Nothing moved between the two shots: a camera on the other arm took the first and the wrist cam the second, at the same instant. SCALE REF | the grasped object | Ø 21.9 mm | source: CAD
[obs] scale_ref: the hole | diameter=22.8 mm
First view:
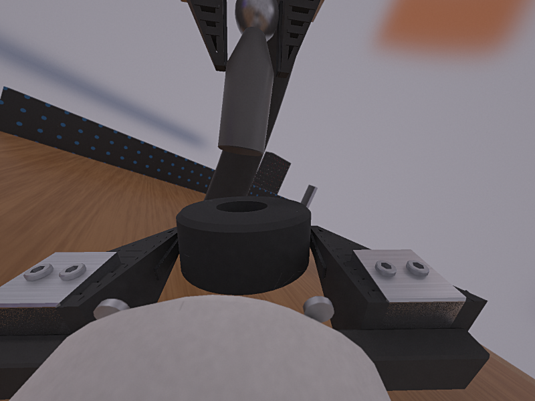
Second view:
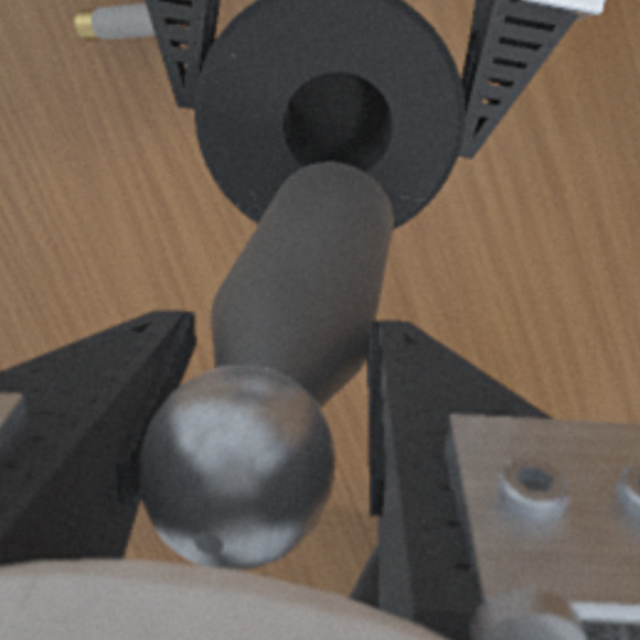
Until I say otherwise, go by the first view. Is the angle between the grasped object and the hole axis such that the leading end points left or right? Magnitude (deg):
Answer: Left, 8°

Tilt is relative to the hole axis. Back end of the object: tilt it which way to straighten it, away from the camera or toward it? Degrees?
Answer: Toward the camera, 4°

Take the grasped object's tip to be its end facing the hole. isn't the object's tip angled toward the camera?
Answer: yes

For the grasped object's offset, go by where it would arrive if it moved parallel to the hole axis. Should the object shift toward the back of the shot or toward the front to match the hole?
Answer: Toward the front

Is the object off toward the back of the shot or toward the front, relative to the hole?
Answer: Toward the back
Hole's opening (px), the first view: (242, 205)
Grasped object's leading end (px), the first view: (241, 151)
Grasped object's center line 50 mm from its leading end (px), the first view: (254, 40)
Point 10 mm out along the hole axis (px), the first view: (241, 183)
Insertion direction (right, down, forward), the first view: [0.00, 0.98, 0.19]
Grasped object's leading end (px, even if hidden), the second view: (333, 218)
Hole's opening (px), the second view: (338, 127)
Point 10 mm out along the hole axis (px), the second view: (337, 139)
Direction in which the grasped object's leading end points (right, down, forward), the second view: [0.15, -0.42, 0.90]
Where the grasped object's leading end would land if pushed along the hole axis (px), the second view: (334, 177)
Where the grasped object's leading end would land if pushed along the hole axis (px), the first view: (242, 201)
